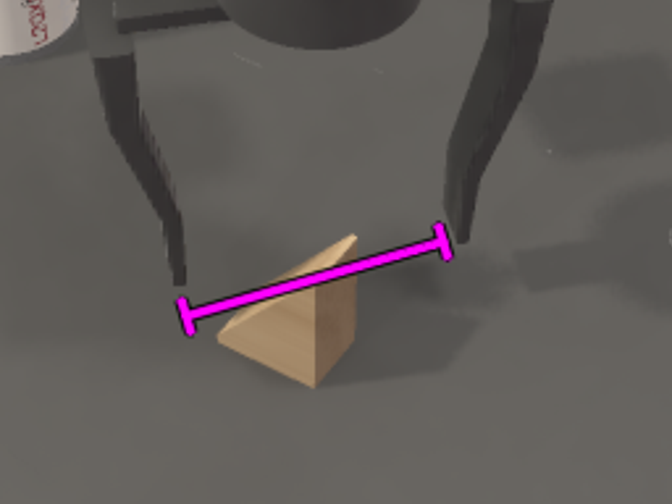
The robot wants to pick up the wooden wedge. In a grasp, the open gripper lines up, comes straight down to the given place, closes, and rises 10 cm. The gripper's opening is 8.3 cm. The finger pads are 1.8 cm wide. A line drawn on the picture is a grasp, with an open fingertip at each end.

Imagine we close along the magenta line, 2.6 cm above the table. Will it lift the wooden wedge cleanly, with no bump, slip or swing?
Yes.
